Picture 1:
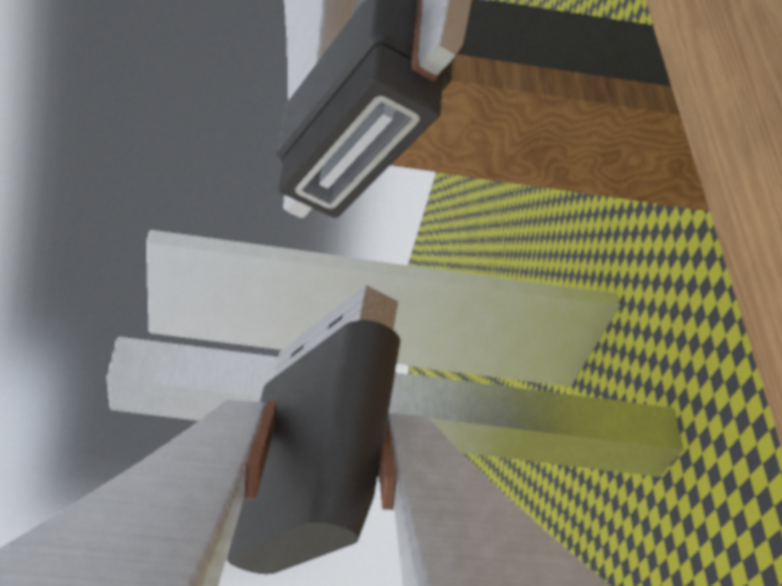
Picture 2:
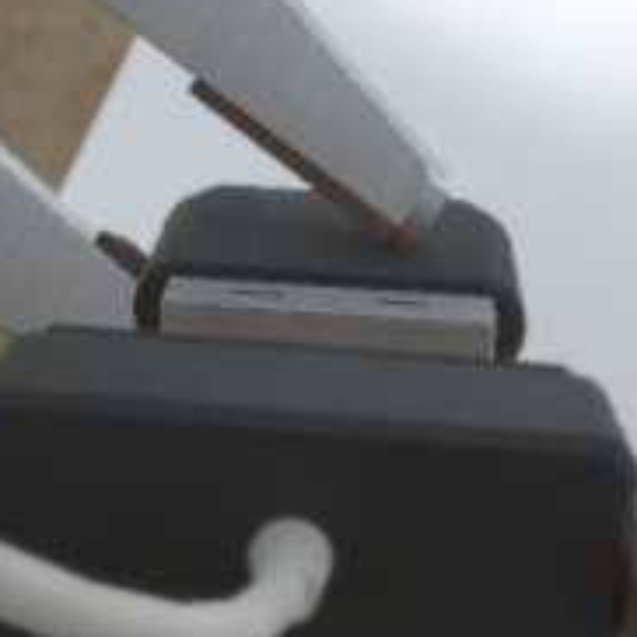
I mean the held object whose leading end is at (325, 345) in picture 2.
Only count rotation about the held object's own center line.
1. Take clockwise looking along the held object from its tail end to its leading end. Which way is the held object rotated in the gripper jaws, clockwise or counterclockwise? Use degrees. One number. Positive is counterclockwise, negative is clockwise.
-29

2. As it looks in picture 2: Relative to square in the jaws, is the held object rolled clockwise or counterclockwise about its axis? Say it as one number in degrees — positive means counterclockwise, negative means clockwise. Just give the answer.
29

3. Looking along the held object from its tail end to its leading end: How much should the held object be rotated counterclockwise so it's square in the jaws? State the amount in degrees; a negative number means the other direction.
29

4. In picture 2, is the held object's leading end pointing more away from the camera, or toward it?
Toward

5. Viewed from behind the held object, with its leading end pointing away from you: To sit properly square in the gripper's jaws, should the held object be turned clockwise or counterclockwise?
Counterclockwise
